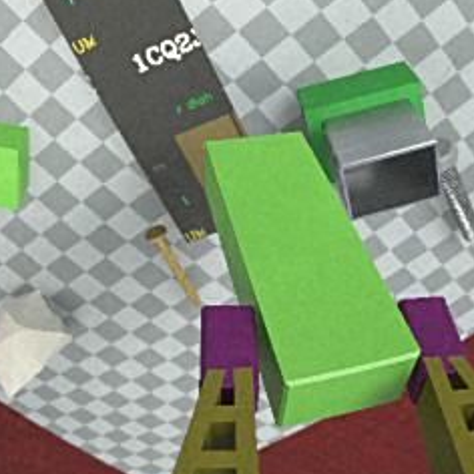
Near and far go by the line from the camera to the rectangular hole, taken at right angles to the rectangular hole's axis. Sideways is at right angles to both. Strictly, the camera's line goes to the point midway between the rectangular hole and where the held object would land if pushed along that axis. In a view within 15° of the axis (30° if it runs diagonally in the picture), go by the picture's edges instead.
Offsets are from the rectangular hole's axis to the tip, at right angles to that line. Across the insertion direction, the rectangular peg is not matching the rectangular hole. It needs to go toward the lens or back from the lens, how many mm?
Back from the lens, 24 mm.
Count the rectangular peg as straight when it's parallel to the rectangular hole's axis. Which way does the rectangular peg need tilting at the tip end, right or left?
Right
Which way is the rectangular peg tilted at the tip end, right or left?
Left
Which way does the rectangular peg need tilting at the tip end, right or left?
Right
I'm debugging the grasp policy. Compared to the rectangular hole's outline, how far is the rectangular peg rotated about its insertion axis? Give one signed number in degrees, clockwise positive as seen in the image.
16°
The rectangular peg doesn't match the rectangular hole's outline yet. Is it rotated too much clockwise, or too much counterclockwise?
It's rotated too much clockwise.
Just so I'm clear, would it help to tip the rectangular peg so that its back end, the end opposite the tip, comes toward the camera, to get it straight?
Yes
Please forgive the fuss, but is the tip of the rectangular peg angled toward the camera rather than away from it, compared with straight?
Yes
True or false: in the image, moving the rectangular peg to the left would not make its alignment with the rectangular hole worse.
False
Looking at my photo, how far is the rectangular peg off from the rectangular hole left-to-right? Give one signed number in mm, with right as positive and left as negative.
-34 mm
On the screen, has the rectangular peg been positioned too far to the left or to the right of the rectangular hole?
It has been positioned too far to the left.
